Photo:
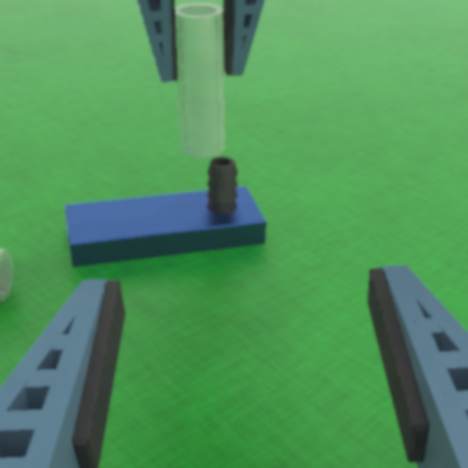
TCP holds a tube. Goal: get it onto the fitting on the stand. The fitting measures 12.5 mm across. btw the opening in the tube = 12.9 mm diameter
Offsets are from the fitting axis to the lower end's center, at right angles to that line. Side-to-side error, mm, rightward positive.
-8.1 mm
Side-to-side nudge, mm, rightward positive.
8.1 mm
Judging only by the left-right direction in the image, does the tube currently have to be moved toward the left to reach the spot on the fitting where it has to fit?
No
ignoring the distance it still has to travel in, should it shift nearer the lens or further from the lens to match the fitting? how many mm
nearer the lens, 7.7 mm
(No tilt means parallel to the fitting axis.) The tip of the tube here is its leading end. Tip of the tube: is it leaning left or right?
Right.
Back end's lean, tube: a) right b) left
b
